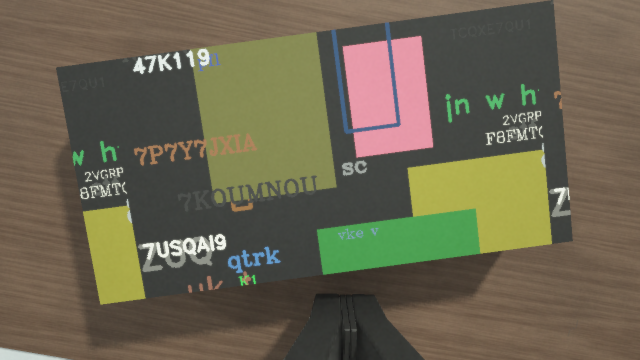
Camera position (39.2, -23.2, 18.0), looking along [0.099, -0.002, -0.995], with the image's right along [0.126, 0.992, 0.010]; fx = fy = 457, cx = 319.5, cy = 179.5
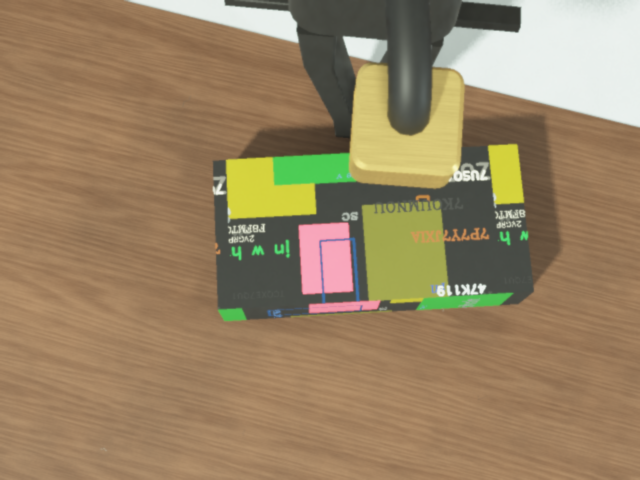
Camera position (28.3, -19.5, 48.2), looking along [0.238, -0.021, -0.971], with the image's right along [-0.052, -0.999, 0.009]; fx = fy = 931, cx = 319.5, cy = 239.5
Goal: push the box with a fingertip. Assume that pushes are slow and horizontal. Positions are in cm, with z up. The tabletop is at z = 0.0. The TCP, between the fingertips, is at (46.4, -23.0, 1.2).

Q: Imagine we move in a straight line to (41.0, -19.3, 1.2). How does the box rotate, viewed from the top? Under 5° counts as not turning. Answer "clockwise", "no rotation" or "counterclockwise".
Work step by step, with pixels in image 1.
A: The push goes from (344, 323) to (424, 171).
In image 1, it goes mostly up.
The center of mass is at (320, 154).
The push's line passes right of the center of mass.
Pushing up, right of the center of mass, turns it counterclockwise.
Answer: counterclockwise

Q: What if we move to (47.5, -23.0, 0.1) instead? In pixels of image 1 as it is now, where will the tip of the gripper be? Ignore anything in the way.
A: (345, 337)
